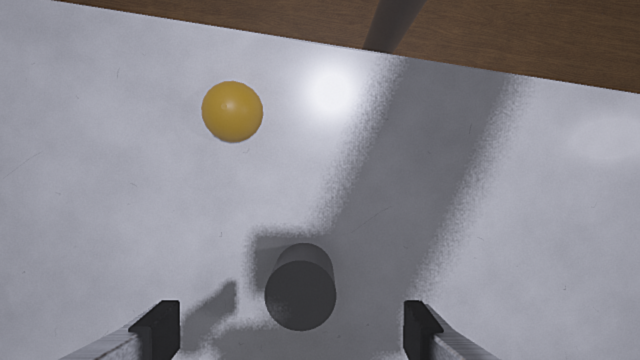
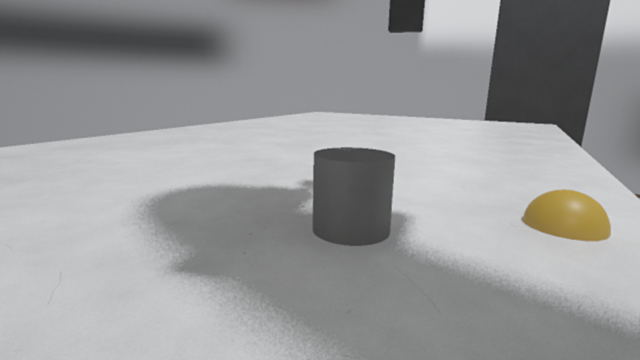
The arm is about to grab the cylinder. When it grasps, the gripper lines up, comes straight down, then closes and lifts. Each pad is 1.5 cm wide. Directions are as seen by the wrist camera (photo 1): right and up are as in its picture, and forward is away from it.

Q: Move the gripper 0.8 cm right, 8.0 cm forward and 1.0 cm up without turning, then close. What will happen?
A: A finger catches its edge, and pushes it aside.
